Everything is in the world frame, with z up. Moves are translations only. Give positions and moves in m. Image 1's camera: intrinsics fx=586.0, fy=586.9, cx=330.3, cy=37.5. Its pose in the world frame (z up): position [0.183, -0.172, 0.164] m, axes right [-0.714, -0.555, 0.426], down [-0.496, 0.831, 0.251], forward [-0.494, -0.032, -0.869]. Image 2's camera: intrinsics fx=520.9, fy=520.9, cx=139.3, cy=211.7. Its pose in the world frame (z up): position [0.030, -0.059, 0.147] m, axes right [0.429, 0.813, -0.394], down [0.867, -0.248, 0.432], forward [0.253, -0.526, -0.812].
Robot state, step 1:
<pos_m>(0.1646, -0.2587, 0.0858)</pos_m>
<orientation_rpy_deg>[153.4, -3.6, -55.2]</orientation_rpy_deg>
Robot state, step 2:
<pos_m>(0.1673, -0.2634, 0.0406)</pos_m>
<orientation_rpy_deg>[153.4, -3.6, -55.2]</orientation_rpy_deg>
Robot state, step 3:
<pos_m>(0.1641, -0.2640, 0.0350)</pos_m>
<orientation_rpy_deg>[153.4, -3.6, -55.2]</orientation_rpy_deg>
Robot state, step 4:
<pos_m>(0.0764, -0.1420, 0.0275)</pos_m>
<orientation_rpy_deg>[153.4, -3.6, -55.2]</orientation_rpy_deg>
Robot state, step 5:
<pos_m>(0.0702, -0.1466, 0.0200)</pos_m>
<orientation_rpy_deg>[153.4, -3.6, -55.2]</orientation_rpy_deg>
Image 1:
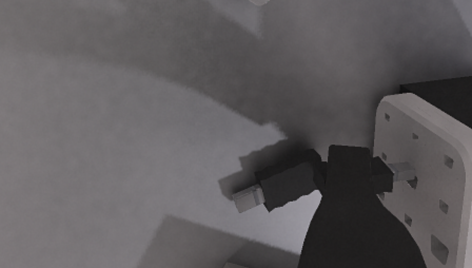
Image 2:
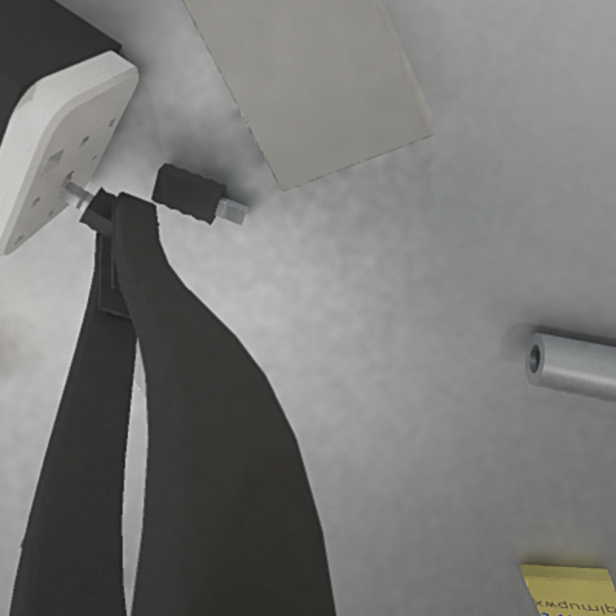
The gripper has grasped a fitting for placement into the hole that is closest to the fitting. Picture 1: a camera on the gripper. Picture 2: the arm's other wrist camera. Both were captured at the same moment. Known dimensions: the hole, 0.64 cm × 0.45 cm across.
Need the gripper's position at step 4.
(0.0764, -0.1420, 0.0275)
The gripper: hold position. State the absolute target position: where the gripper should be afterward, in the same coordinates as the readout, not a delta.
(0.0702, -0.1466, 0.0200)
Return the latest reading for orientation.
[153.4, -3.6, -55.2]
